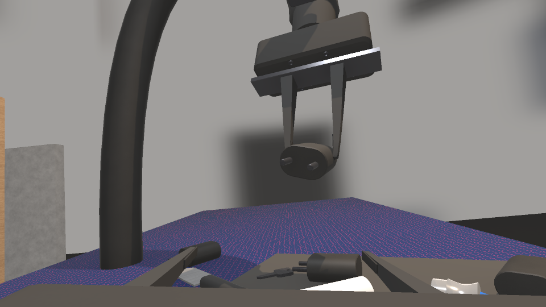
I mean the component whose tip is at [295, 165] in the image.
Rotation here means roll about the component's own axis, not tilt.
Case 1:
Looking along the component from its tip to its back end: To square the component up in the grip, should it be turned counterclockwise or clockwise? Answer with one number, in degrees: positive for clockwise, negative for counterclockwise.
-17
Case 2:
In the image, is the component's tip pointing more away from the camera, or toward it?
Toward
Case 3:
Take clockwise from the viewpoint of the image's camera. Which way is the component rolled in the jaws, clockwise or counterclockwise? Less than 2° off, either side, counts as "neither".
Clockwise
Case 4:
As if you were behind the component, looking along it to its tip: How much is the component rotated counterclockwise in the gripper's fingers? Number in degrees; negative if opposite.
17
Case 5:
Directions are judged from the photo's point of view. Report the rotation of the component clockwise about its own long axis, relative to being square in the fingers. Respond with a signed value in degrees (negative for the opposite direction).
17
